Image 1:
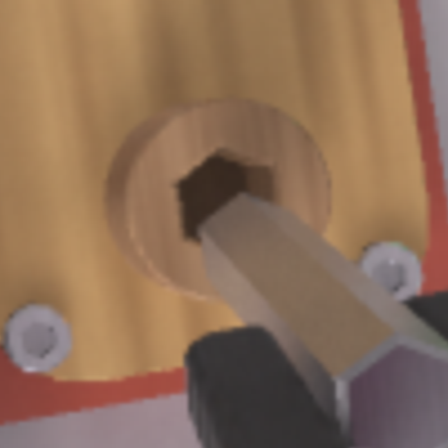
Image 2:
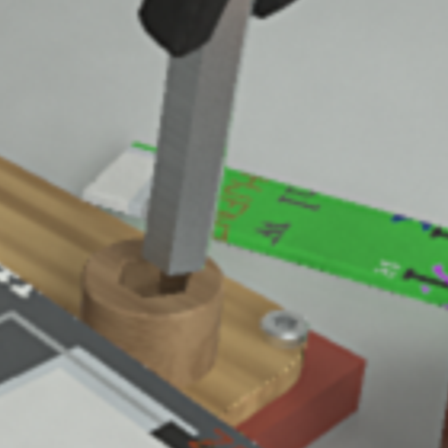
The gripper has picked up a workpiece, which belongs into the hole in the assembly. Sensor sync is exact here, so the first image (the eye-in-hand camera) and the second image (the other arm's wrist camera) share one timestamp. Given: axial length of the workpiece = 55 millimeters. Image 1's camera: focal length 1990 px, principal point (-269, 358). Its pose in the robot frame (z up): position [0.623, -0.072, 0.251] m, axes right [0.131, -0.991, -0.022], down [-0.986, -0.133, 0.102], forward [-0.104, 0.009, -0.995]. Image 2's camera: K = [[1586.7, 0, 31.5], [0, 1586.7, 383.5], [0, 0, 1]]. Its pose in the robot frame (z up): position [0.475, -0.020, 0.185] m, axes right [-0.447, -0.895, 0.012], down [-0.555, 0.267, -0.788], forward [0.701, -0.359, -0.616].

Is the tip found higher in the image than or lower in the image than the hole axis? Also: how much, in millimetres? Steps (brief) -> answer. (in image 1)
Tip at (246, 242), hole at (229, 200)
Gap along the axis ≈ 5.0 mm
Pushed straight in, it lands at (234, 240)
Its miss has a component of 39.3 px toward the bottom of the picture
Scale that way ≈ 10.87 px/mm
Offset = 39.3 / 10.87 = 3.6 mm
=> Lower, 3.6 mm

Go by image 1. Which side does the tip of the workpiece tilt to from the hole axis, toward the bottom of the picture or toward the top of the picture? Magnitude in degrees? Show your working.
Tip at (246, 242)
50 mm back along its center line: (384, 383)
If it were straight, that would be at (428, 276)
The difference has a component of 108.4 px toward the bottom of the picture
At about 15.3 px/mm, that's 108.4 / 15.3 = 7.1 mm
Its tail end leans asin(7.1 / 50) = 8° that way, so its tip points toward the top of the picture
=> Up, 8°

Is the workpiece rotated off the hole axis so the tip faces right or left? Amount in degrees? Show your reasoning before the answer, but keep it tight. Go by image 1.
Tip at (246, 242)
50 mm back along its center line: (384, 383)
If it were straight, that would be at (428, 276)
The difference has a component of 37.1 px left
At about 15.46 px/mm, that's 37.1 / 15.46 = 2.4 mm
Its tail end leans asin(2.4 / 50) = 3° that way, so its tip points right
=> Right, 3°
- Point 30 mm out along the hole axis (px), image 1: (317, 209)
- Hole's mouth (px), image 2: (153, 275)
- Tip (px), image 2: (175, 255)
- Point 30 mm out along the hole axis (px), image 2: (167, 70)
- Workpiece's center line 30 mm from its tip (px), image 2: (205, 61)
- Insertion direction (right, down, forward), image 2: [-0.01, 0.79, 0.62]
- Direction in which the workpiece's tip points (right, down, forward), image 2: [-0.05, 0.69, 0.72]
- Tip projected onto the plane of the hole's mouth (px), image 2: (173, 286)

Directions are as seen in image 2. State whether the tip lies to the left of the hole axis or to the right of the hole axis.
Right

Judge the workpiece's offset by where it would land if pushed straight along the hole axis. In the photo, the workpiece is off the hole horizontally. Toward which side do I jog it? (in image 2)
The left side

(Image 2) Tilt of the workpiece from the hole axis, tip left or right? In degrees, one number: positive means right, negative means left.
-3

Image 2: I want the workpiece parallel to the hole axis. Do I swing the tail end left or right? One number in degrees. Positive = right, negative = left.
-3
